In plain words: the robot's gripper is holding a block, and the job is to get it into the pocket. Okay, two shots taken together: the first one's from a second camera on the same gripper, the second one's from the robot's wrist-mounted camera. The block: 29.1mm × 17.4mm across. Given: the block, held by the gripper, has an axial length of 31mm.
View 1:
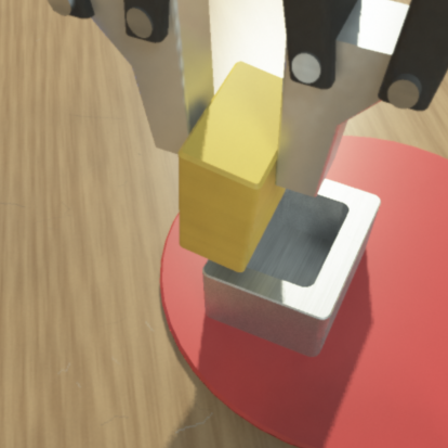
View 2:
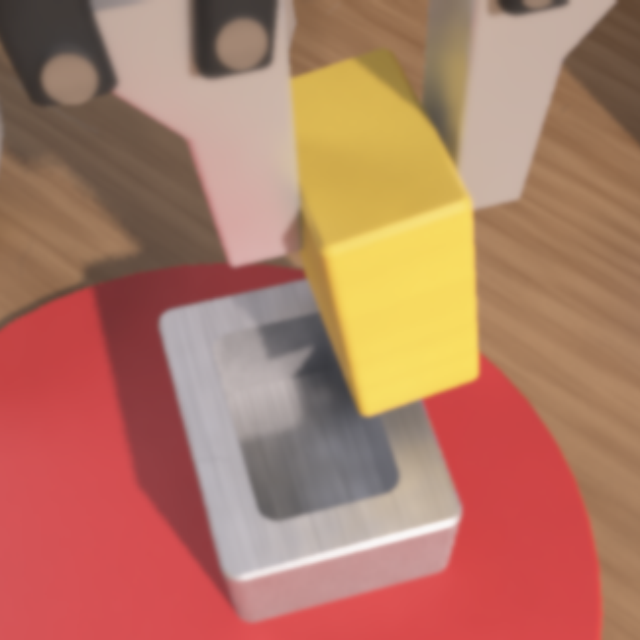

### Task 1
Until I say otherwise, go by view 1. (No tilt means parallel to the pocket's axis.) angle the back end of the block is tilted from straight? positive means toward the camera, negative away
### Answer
+8°

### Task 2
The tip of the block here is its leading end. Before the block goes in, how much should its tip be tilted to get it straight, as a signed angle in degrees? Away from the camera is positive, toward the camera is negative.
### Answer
-8°

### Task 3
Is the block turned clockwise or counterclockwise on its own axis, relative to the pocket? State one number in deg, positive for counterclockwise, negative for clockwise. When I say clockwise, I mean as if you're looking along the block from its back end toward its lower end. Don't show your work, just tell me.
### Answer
+1

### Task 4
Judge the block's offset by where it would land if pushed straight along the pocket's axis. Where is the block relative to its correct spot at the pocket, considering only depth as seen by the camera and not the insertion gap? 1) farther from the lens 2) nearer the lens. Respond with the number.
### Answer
2

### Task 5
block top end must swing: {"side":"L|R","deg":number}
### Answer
{"side":"L","deg":5}

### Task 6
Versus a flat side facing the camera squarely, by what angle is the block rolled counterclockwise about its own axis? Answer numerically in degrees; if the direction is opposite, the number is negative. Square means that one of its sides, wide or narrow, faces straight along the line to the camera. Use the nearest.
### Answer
-17
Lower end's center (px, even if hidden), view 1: x=233, y=217
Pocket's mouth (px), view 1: x=296, y=232
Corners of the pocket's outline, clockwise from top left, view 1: x=282, y=182, x=352, y=205, x=311, y=290, x=234, y=262
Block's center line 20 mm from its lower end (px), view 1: x=242, y=160
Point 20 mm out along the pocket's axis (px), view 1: x=306, y=170
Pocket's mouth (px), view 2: x=303, y=410
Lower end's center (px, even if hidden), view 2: x=388, y=323
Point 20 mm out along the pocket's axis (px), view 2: x=297, y=324
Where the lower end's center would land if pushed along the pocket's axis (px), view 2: x=386, y=347
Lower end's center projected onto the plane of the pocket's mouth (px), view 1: x=233, y=233

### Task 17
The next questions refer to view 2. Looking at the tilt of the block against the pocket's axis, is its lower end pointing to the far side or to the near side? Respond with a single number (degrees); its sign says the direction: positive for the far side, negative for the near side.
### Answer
-3

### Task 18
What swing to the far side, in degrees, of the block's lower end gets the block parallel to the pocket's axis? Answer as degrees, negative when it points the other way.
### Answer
+3
